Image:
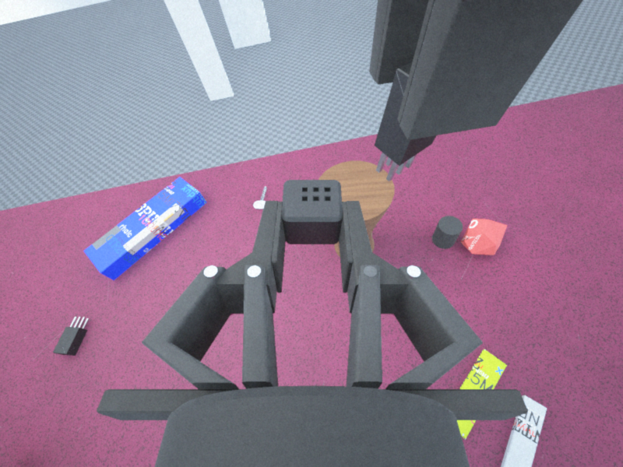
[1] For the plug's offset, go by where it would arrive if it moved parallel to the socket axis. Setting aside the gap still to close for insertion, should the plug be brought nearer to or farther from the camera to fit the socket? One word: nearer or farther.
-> farther

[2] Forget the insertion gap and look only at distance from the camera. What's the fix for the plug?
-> Move it away from the camera.

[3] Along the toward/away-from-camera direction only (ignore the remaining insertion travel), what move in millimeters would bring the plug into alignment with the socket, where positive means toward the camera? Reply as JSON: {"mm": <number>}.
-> {"mm": -1}

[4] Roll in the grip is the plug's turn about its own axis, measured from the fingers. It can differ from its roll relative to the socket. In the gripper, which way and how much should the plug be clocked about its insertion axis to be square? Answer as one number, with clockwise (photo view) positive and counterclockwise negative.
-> 27°

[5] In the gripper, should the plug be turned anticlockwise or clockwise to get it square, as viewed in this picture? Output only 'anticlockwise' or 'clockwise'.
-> clockwise

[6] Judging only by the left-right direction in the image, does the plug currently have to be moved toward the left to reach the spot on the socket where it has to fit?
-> Yes

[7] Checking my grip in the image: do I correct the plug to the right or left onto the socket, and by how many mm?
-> Left, 29 mm

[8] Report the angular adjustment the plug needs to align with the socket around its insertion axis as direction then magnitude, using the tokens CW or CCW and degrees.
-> CW 39
